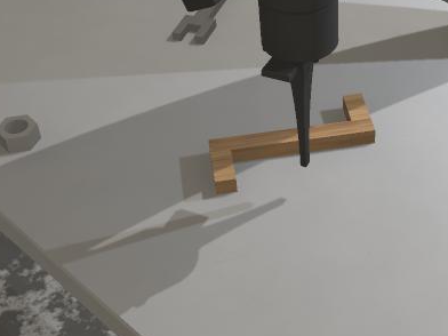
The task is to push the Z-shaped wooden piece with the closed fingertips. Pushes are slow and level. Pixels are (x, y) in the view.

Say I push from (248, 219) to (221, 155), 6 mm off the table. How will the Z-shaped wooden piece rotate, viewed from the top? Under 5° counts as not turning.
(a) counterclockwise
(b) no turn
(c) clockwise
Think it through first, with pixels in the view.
In the view, it goes mostly up.
The center of mass is at (292, 141).
The push's line passes left of the center of mass.
Pushing up, left of the center of mass, turns it clockwise.
Answer: c
